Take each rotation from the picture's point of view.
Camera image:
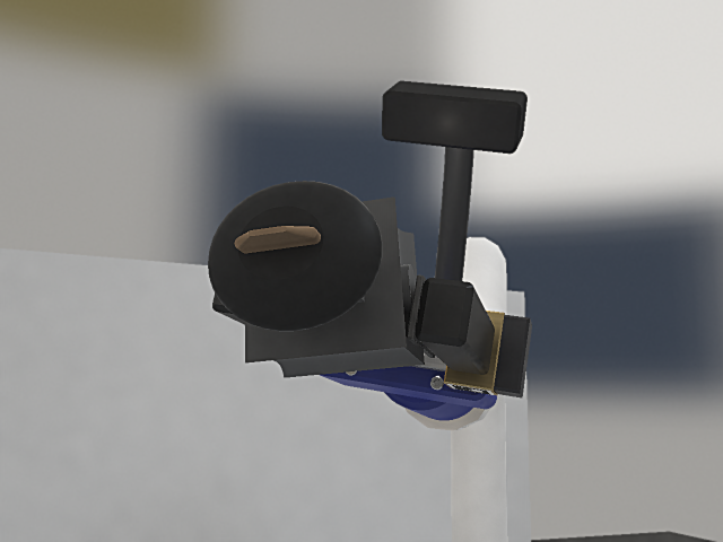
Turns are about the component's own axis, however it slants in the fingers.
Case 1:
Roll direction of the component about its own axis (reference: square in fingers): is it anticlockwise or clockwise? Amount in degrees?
Anticlockwise, 14°
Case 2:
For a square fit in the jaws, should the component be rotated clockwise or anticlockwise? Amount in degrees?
Clockwise, 14°
